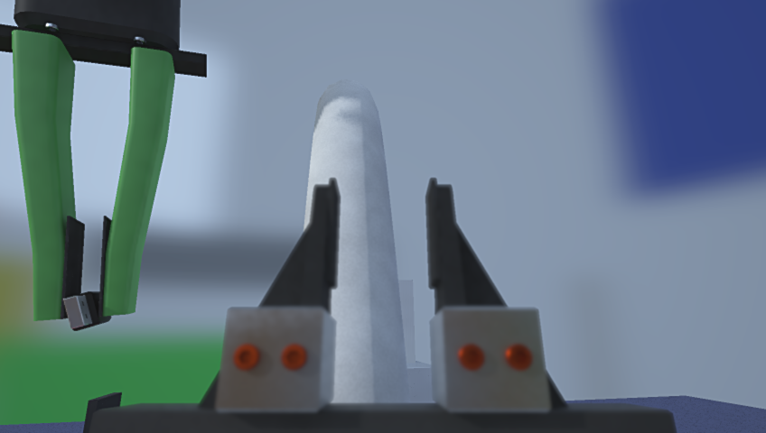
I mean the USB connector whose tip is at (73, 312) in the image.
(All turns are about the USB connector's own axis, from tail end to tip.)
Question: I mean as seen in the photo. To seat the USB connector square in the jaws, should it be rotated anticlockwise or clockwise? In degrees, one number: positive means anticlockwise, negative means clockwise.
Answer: -14.9
